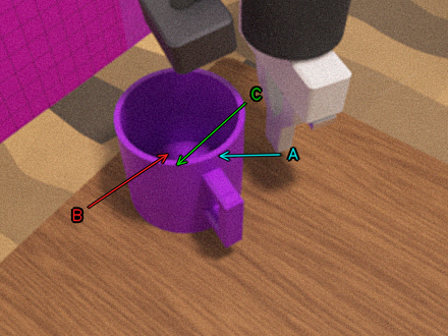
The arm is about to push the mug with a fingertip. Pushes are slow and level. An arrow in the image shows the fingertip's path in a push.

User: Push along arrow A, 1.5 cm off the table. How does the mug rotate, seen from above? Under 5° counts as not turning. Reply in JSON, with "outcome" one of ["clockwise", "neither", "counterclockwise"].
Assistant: {"outcome": "counterclockwise"}
